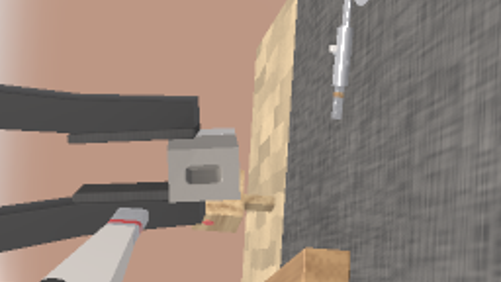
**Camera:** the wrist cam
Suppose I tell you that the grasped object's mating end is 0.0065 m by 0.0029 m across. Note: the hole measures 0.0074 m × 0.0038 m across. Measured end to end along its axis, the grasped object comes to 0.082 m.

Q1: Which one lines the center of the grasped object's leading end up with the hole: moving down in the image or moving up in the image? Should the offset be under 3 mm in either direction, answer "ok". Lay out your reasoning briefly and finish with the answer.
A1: Tip at [133, 214], hole at [203, 175]
Gap along the axis ≈ 5.3 mm
Pushed straight in, it lands at [134, 208]
Its miss has a component of 34.6 px down in the image
Scale that way ≈ 4.71 px/mm
Offset = 34.6 / 4.71 = 7.3 mm
=> up

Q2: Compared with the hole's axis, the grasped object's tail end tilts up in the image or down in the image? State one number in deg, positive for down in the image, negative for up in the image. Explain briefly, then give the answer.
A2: Tip at [133, 214]
30 mm back along its center line: [104, 257]
If it were straight, that would be at [124, 256]
The difference has a component of 1.5 px down in the image
At about 5.45 px/mm, that's 1.5 / 5.45 = 0.3 mm
Its tail end leans asin(0.3 / 30) = 1° that way, so its tip points up in the image
=> 1

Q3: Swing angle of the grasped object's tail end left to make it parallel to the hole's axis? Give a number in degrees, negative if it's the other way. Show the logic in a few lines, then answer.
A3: Tip at [133, 214]
30 mm back along its center line: [104, 257]
If it were straight, that would be at [124, 256]
The difference has a component of 19.5 px left
At about 5.66 px/mm, that's 19.5 / 5.66 = 3.4 mm
Its tail end leans asin(3.4 / 30) = 7° that way, so its tip points right
=> -7

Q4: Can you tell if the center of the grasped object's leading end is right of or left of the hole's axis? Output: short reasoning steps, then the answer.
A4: Tip at [133, 214], hole at [203, 175]
Gap along the axis ≈ 5.3 mm
Pushed straight in, it lands at [134, 208]
Its miss has a component of 68.9 px left
Scale that way ≈ 4.83 px/mm
Offset = 68.9 / 4.83 = 14.3 mm
=> left
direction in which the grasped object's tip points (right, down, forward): [0.18, -0.24, 0.95]
